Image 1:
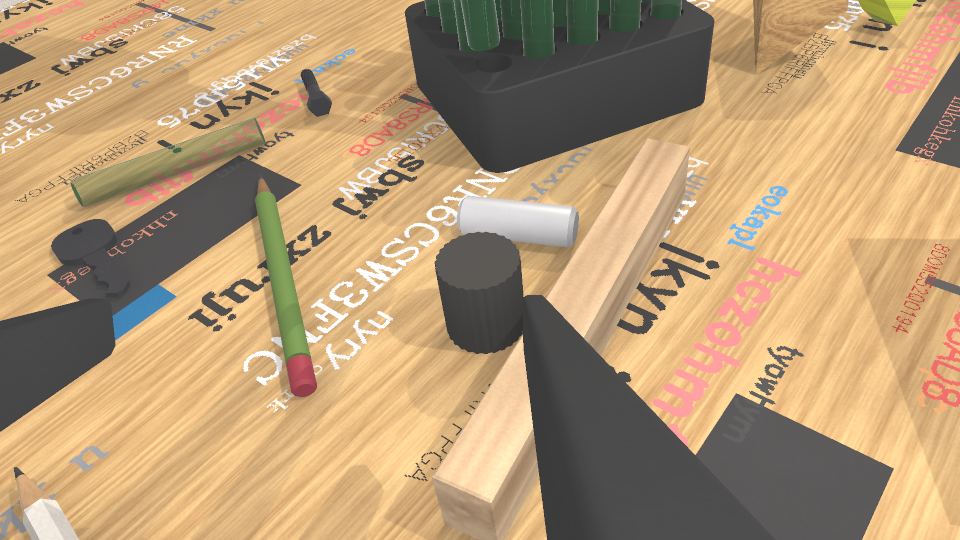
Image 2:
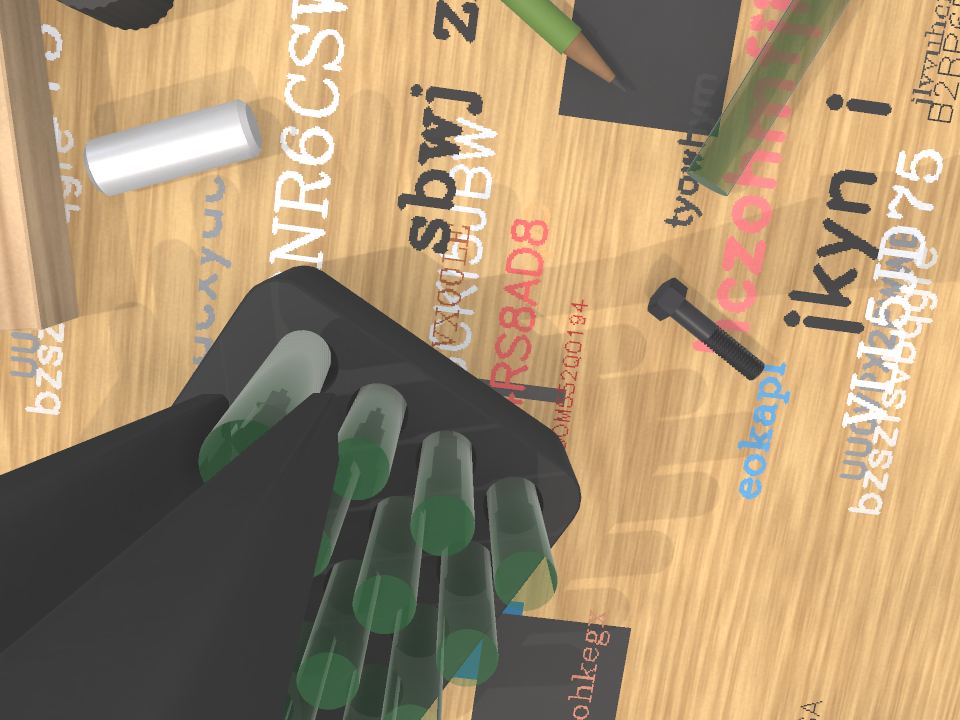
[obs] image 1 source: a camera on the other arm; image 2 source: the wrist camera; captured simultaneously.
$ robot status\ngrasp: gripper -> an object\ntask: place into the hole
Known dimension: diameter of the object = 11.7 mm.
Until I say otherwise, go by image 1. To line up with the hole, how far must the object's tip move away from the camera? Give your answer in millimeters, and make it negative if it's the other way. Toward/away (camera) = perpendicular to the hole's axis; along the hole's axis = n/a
2.7

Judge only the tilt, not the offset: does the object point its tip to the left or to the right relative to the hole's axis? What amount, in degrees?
Right, 3 degrees

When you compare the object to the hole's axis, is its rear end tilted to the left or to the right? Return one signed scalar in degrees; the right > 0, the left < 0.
-3
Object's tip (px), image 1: [484, 44]
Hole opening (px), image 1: [493, 63]
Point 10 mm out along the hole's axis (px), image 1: [491, 38]
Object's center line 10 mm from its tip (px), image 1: [480, 17]
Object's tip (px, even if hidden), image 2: [303, 356]
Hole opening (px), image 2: [307, 366]
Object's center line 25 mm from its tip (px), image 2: [289, 382]
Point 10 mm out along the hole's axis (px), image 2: [299, 375]
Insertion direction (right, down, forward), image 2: [-0.02, -0.19, 0.98]
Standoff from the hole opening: 9.2 mm
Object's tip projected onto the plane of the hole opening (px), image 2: [310, 349]
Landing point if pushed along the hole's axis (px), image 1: [486, 67]
